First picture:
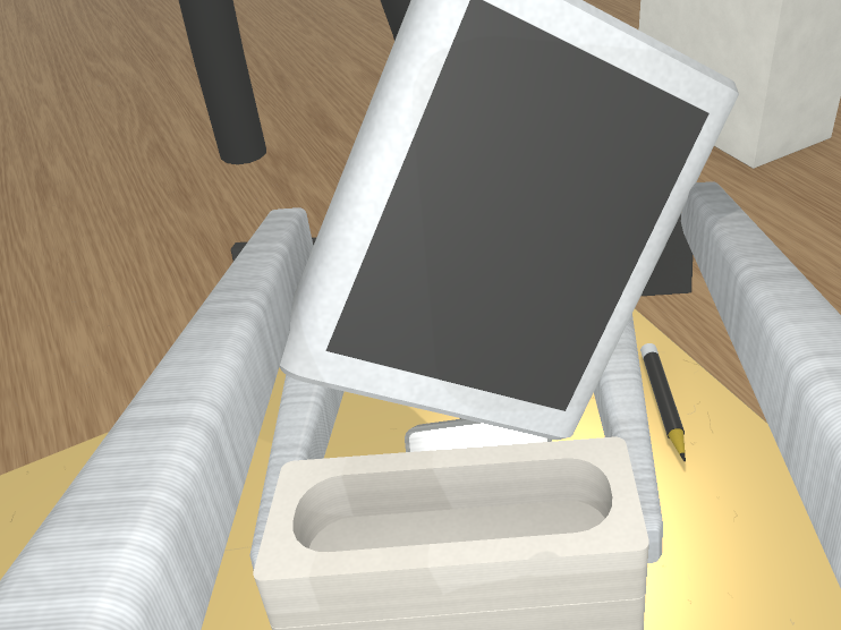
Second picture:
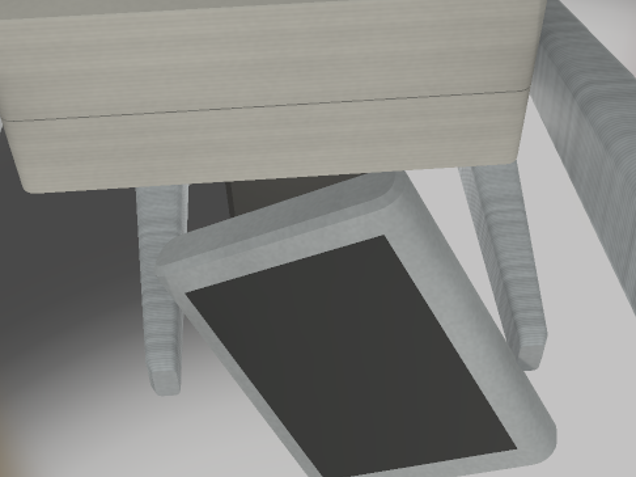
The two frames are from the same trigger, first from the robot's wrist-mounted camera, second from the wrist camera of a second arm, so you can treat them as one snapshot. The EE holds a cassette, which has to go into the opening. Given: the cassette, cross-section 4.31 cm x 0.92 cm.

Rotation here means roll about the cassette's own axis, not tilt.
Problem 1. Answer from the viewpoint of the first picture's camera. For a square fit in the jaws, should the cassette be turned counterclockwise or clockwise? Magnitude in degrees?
19° clockwise

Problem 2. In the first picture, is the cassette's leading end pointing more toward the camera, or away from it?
Away
